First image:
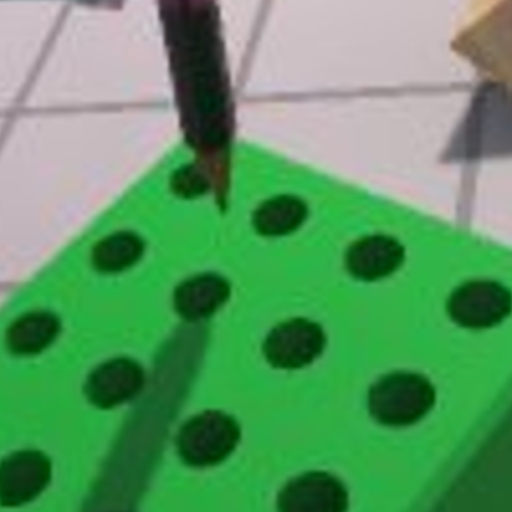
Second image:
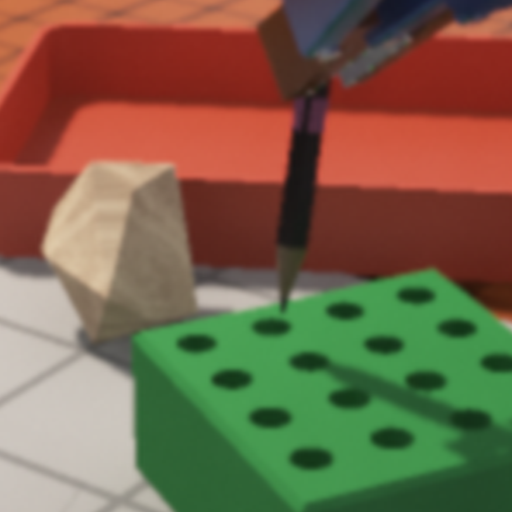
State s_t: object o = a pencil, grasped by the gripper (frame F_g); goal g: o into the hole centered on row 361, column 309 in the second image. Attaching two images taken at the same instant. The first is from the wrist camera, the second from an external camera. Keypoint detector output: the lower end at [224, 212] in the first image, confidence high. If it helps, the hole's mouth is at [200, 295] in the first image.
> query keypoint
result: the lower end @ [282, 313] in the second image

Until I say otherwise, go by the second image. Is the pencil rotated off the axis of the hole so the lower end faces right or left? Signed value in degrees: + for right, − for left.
-7

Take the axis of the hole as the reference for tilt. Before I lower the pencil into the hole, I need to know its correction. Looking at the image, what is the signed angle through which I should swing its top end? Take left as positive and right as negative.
7°

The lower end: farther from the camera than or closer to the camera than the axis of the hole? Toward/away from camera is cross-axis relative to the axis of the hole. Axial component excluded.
farther

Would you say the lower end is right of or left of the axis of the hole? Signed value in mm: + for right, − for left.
-6.1

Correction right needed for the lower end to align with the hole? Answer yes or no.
yes

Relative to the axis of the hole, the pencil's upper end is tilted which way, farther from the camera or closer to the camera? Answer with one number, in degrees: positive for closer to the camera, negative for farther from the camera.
-6
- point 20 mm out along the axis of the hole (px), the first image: [163, 198]
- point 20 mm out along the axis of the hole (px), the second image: [310, 279]
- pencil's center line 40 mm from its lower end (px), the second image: [306, 140]
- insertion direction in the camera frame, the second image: [0.01, 0.90, 0.44]
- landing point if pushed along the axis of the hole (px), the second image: [282, 344]
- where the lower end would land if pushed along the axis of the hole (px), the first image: [236, 247]
